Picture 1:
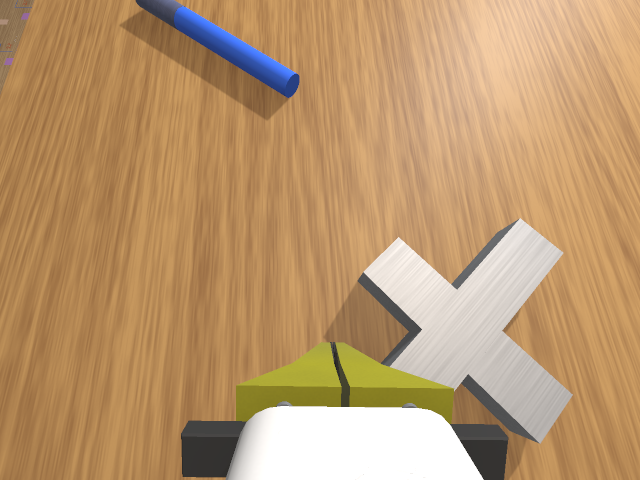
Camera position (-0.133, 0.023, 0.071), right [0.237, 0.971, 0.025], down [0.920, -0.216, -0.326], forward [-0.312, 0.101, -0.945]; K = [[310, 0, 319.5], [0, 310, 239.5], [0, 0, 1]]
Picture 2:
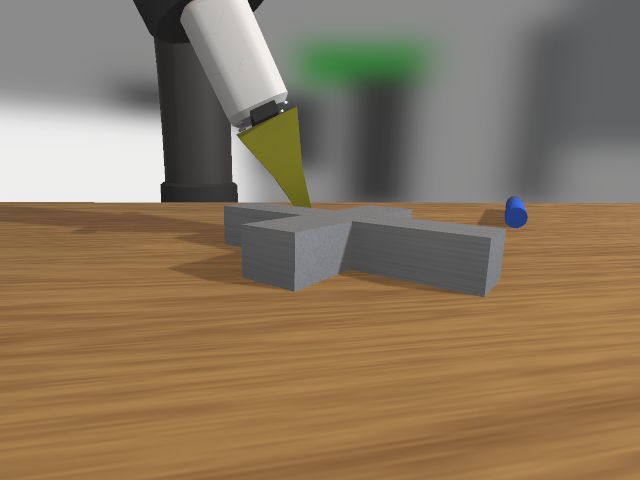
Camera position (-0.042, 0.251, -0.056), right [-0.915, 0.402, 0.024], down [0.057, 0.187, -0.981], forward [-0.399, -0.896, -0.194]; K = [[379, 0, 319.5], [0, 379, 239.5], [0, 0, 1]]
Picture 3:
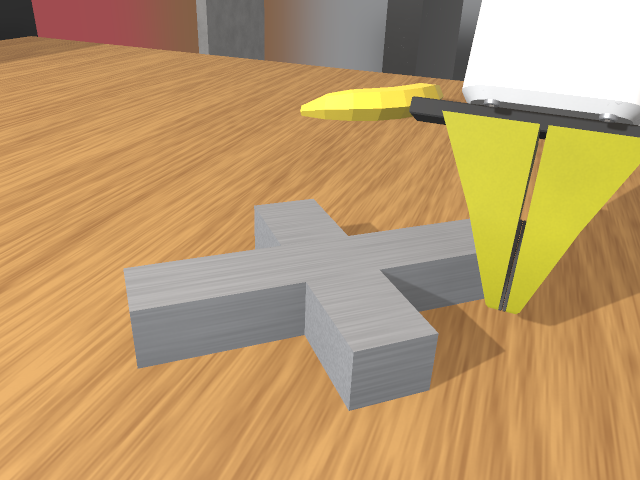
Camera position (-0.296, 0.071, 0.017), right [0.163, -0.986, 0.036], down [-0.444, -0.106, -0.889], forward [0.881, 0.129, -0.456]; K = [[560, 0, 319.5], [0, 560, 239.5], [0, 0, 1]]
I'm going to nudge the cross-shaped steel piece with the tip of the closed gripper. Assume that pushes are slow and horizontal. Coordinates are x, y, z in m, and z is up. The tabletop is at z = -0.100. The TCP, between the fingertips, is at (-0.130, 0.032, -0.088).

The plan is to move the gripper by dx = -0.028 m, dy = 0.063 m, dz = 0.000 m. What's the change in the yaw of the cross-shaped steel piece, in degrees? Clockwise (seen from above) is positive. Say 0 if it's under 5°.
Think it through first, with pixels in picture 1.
The push goes from (332, 347) to (433, 264).
In picture 1, it goes mostly right.
The center of mass is at (452, 331).
The push's line passes above the center of mass.
Pushing right, above the center of mass, turns it clockwise.
Answer: 32

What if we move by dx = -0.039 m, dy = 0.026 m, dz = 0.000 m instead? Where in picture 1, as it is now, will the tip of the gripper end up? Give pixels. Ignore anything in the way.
(361, 260)
